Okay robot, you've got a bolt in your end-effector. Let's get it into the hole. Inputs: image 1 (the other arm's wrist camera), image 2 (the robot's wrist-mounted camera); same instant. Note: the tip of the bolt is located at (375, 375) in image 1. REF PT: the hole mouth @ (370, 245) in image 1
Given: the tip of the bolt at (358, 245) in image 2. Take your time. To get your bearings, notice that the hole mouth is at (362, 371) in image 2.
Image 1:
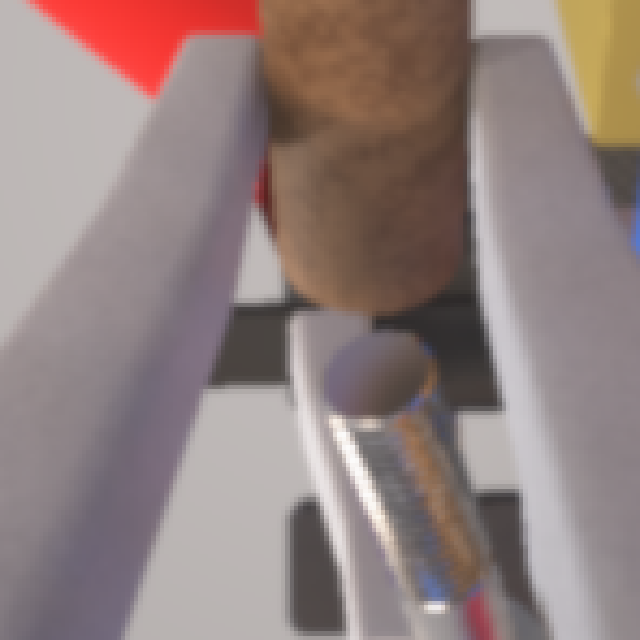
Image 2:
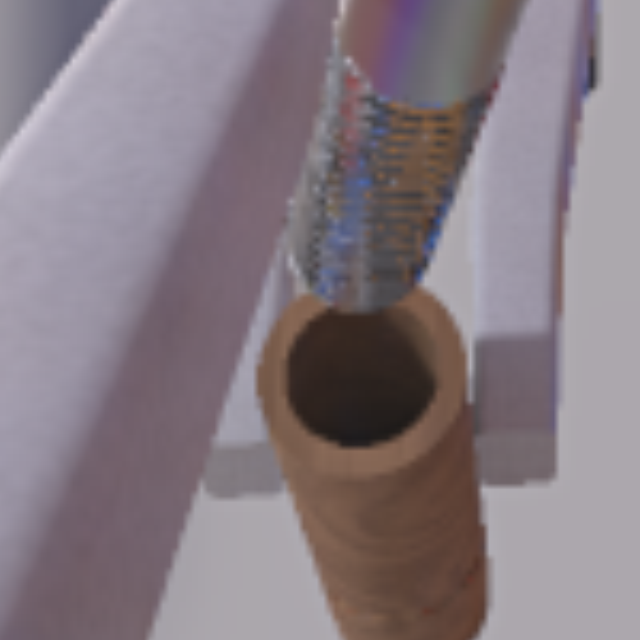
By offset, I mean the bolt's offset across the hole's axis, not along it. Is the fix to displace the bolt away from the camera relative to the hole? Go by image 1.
Yes
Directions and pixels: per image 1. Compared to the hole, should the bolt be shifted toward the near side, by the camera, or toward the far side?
Toward the far side, 6 mm.
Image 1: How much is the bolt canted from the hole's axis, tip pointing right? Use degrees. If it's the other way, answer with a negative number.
-12
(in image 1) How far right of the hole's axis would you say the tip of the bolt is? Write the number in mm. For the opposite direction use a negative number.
0
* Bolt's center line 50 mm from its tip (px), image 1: (466, 635)
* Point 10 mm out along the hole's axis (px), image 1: (371, 317)
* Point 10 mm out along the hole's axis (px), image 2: (351, 322)
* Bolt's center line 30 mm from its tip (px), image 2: (415, 55)
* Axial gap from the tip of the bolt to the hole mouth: 12 mm
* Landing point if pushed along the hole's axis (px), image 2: (370, 307)
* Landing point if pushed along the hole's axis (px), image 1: (375, 288)
